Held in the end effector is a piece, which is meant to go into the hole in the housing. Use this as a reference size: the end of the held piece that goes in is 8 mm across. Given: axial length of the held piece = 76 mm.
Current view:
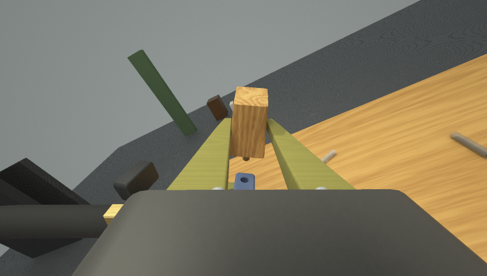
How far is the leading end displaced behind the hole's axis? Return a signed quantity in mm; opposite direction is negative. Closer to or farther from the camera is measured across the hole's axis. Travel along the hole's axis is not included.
-0.1
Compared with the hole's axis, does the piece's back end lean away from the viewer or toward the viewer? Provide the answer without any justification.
Toward
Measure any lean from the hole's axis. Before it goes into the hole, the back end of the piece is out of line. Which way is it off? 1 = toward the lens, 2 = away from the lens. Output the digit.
1
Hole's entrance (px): (244, 179)
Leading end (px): (246, 158)
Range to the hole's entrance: 20.1 cm
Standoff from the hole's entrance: 28.7 mm
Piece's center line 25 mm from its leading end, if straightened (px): (247, 137)
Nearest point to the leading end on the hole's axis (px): (246, 158)
